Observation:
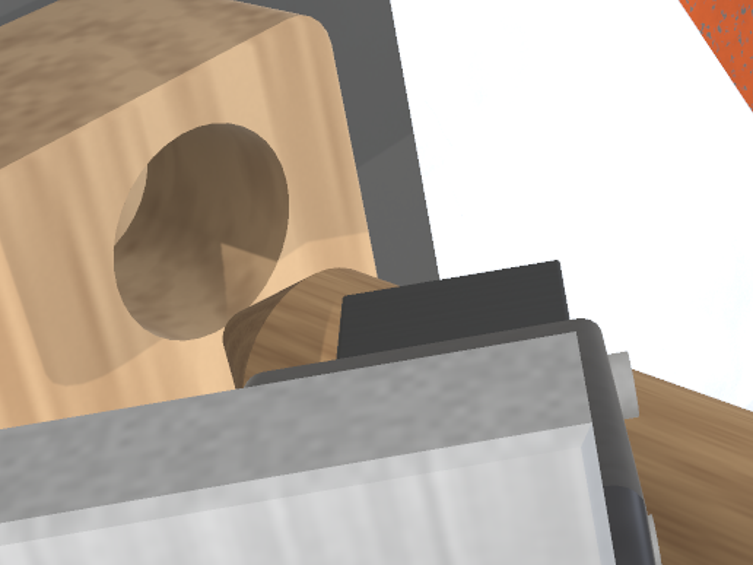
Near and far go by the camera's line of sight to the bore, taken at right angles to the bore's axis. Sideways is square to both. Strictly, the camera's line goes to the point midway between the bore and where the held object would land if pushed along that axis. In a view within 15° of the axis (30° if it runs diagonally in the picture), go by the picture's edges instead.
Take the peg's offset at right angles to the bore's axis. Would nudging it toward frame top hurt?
No
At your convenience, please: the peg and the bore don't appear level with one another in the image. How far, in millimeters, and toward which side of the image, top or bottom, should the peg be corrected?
Toward the top, 9.4 mm
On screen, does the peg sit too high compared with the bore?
No
